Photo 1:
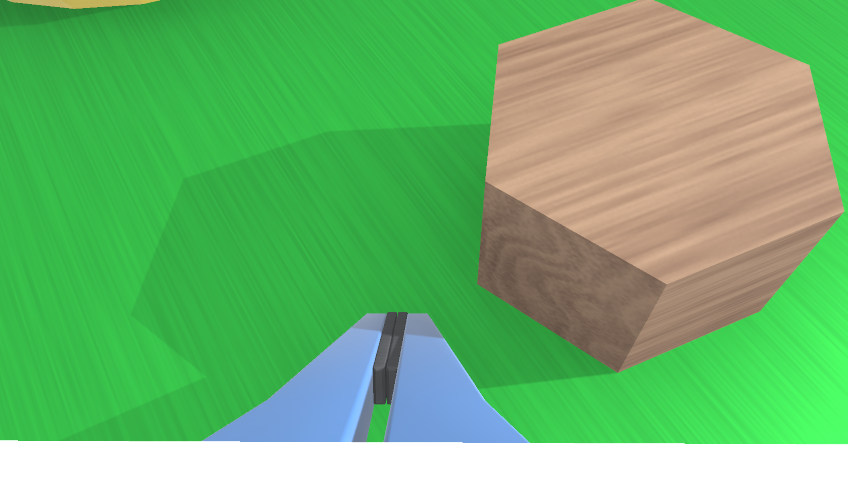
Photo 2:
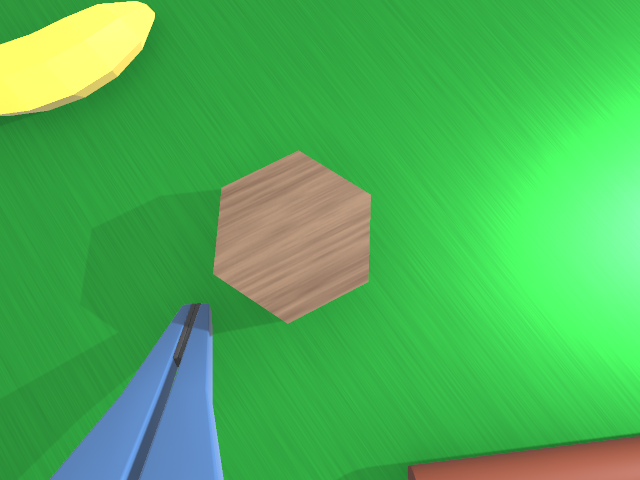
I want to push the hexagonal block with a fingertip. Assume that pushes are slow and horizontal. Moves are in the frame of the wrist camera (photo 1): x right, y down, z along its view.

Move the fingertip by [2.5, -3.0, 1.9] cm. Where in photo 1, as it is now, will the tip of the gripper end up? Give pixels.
[505, 191]

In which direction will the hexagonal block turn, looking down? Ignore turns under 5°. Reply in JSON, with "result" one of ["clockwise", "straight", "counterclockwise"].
{"result": "clockwise"}

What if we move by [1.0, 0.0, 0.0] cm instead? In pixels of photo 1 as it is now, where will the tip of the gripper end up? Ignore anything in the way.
[444, 326]

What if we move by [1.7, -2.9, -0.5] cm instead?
[478, 190]

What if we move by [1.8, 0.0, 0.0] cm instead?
[481, 326]
